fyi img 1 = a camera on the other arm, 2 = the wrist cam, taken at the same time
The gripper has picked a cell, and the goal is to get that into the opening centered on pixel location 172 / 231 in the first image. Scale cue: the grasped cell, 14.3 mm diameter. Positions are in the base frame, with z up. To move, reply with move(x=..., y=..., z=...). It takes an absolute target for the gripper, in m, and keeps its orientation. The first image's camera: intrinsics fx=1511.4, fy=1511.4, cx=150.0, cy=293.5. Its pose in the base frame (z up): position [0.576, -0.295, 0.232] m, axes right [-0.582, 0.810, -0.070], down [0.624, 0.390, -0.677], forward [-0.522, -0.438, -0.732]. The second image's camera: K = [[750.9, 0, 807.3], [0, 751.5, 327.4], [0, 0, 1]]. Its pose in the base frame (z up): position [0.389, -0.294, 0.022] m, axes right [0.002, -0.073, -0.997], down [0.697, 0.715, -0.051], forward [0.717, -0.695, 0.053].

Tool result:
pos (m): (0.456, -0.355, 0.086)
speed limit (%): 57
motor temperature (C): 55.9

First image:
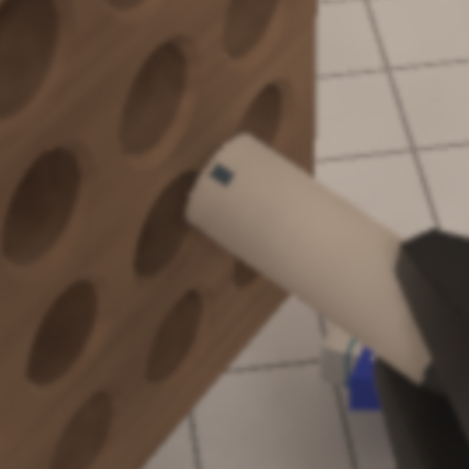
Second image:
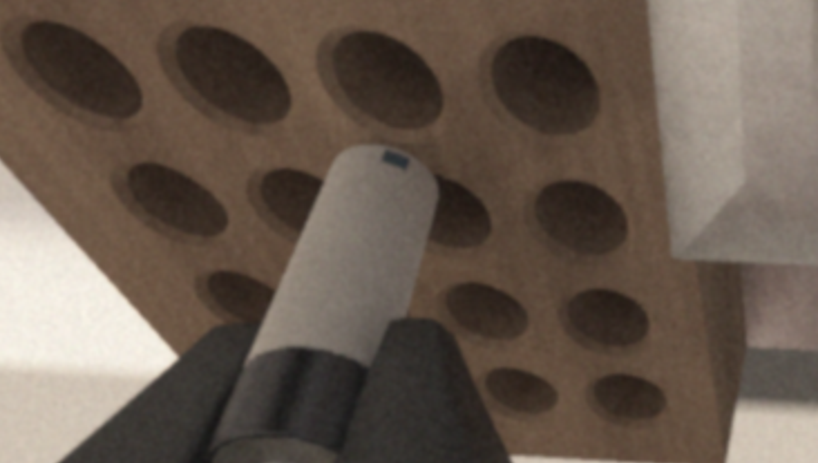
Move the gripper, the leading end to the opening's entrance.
move(x=0.464, y=-0.357, z=0.081)

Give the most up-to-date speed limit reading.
57%
